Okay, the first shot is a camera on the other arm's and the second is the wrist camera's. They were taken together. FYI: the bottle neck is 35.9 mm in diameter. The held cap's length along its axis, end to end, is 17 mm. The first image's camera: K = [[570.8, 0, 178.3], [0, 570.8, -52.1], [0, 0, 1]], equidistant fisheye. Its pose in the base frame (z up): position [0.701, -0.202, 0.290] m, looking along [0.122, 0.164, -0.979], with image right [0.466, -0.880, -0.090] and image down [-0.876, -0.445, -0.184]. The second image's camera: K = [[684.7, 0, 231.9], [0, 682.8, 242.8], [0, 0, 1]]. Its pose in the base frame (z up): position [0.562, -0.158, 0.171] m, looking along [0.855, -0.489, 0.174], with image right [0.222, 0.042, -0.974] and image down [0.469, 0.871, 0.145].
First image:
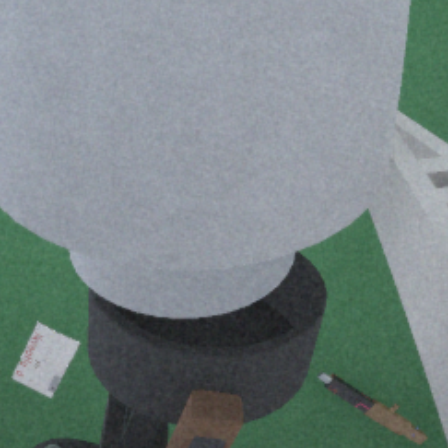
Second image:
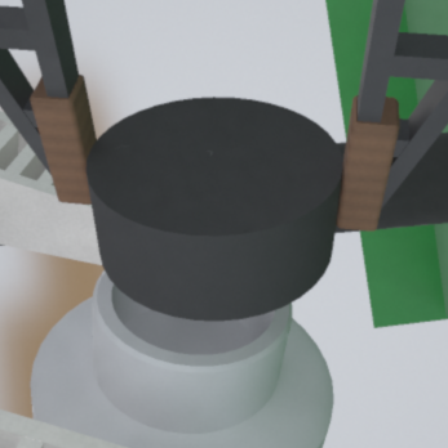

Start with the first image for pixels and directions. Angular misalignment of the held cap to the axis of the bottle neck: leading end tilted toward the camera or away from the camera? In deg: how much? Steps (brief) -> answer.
Leading end at x=209, y=278
10 mm back along its center line: x=203, y=321
If it were straight, that would be at x=207, y=317
The difference has a component of 4.2 px toward the camera
At about 3.75 px/mm, that's 4.2 / 3.75 = 1.1 mm
Its tail end leans asin(1.1 / 10) = 6° that way, so its leading end points away from the camera
So: Away, 6°
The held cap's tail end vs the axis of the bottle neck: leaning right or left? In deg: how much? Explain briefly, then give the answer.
Leading end at x=209, y=278
10 mm back along its center line: x=203, y=321
If it were straight, that would be at x=207, y=317
The difference has a component of 4.1 px left
At about 5.58 px/mm, that's 4.1 / 5.58 = 0.7 mm
Its tail end leans asin(0.7 / 10) = 4° that way, so its leading end points right
So: Left, 4°
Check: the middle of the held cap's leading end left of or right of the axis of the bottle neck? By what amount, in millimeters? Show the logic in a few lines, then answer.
Leading end at x=209, y=278, bottle neck at x=182, y=243
Gap along the axis ≈ 9.9 mm
Pushed straight on, it lands at x=211, y=235
Its miss has a component of 28.8 px right
Scale that way ≈ 6.21 px/mm
Offset = 28.8 / 6.21 = 4.6 mm
So: Right, 4.6 mm
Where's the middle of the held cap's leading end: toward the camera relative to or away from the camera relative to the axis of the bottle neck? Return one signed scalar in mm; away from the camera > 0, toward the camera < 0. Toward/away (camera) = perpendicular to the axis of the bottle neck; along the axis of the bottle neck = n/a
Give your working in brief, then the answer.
The first image: leading end at x=209, y=278, bottle neck at x=182, y=243
The second image: leading end at x=216, y=238, bottle neck at x=194, y=295
Let g be the gap along the axis, d the offset away from the first image's camera, and s the offset to the right in the first image
s ≈ 4.6 mm
In the first image it looks 6.4 mm out along the axis: 0.78 g - 0.62 d + 0.02 s = 6.4
In the second image it looks 2.7 mm across the axis (right is positive): 1.0 d + 0.08 s = 2.7
Solving: g = 9.9 mm, d = 2.3 mm
So: 2.3
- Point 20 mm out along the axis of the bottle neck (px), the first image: x=181, y=326
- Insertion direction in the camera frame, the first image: [0.01, -0.99, -0.15]
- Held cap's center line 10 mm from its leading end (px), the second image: x=215, y=192
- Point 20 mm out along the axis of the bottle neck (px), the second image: x=205, y=202
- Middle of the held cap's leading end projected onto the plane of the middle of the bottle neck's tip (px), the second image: x=210, y=281
